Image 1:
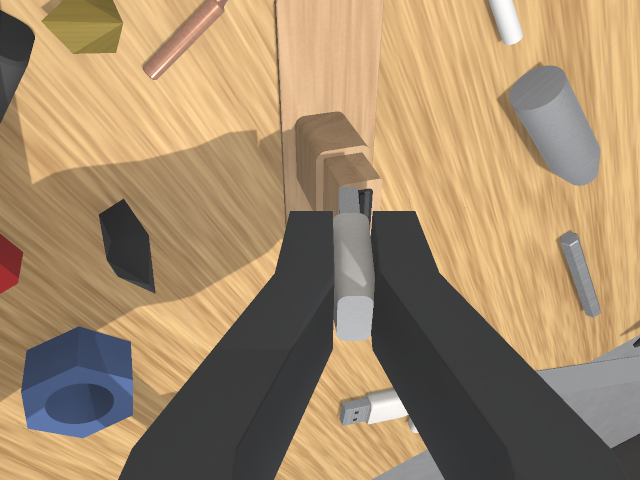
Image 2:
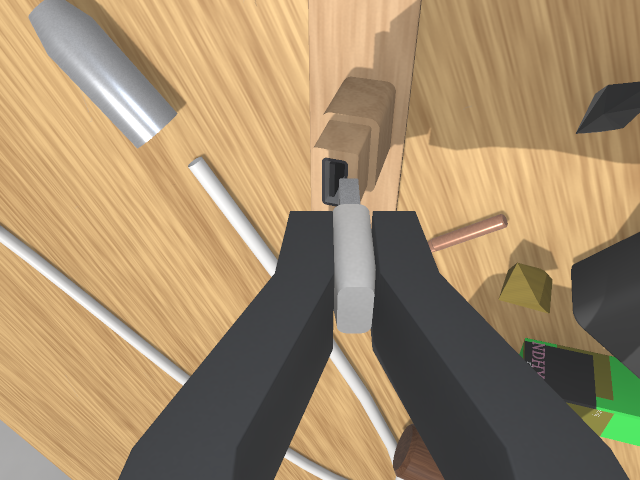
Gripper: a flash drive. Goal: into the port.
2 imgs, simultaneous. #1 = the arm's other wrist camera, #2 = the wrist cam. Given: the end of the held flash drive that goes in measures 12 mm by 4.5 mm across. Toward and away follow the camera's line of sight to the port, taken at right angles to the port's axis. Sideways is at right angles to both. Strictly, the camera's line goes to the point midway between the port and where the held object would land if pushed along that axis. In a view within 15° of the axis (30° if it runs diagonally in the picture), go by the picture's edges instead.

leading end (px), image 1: (347, 206)
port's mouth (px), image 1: (359, 212)
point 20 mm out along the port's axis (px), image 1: (390, 263)
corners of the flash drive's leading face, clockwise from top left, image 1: (338, 186), (357, 186), (355, 225), (337, 225)
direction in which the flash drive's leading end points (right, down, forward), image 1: [0.00, -0.65, 0.76]
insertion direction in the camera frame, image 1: [-0.29, -0.60, 0.74]
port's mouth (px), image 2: (334, 183)
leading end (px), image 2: (347, 198)
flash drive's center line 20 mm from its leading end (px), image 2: (351, 254)
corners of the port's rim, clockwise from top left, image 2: (325, 160), (345, 163), (343, 205), (324, 201)
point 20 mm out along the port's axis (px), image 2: (308, 236)
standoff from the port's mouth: 0.9 mm
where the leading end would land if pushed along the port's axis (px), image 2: (348, 196)
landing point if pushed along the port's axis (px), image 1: (346, 204)

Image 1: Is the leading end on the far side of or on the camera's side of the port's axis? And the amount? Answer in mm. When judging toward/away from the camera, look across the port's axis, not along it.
4.5 mm to the camera's side

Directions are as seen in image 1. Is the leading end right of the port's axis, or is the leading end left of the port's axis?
left

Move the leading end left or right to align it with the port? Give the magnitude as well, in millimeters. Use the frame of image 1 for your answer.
1.8 mm right

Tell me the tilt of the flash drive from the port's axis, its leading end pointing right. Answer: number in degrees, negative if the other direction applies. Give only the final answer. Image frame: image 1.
16

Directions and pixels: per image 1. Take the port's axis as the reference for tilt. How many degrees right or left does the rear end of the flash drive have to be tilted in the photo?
16° right.

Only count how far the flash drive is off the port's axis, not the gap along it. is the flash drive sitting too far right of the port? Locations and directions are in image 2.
yes

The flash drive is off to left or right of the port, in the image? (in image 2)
Right
